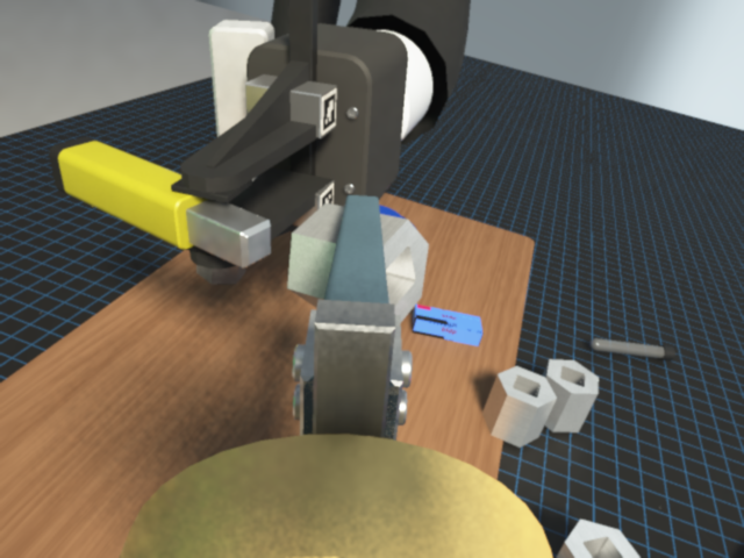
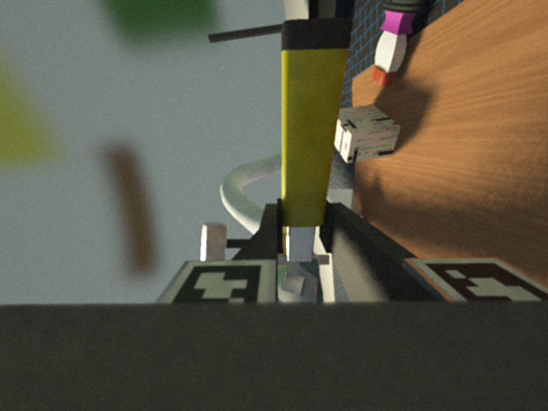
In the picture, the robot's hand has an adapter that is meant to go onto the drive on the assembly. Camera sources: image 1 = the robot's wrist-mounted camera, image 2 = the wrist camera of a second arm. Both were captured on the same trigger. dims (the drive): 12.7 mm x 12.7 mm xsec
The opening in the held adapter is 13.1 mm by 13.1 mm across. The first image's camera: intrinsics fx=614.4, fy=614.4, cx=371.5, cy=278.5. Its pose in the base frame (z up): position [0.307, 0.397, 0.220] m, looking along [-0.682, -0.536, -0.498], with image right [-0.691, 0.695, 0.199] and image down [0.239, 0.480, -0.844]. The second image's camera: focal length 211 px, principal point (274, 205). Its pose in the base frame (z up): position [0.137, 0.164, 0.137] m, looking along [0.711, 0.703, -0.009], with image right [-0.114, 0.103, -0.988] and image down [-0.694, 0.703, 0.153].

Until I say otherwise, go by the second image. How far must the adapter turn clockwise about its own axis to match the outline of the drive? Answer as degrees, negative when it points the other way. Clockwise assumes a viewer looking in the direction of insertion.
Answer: 12.9
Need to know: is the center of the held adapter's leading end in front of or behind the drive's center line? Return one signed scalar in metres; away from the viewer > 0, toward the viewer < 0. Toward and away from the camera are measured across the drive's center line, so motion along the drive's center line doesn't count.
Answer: -0.004
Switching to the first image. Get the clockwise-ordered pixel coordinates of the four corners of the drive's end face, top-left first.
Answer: (246, 236), (271, 224), (271, 254), (248, 266)
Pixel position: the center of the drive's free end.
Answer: (259, 245)
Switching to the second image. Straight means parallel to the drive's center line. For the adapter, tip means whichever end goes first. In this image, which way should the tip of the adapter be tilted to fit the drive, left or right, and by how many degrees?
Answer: Left, 7.8 degrees
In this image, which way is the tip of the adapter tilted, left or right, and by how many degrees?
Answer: Right, 7.8 degrees
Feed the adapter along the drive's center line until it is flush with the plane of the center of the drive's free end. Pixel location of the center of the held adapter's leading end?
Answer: (295, 260)
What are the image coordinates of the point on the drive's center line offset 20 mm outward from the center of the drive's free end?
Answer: (297, 277)
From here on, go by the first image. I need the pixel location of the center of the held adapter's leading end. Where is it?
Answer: (319, 256)
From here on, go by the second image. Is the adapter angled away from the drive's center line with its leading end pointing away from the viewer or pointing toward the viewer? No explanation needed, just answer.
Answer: Away
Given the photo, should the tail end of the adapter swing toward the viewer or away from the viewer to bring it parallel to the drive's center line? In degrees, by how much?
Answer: 1.8 degrees away
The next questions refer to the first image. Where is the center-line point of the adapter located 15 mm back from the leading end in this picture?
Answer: (361, 266)
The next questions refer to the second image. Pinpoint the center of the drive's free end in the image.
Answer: (298, 254)
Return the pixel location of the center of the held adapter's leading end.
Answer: (293, 283)
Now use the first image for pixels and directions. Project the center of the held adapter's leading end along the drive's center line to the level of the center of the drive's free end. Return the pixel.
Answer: (268, 234)
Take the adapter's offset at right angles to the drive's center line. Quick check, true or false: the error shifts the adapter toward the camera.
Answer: False
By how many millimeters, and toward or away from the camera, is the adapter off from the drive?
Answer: 2 mm away from the camera.
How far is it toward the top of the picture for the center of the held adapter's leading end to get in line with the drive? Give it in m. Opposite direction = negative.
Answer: -0.004
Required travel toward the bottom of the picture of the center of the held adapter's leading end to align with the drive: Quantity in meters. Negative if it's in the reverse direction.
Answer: 0.004
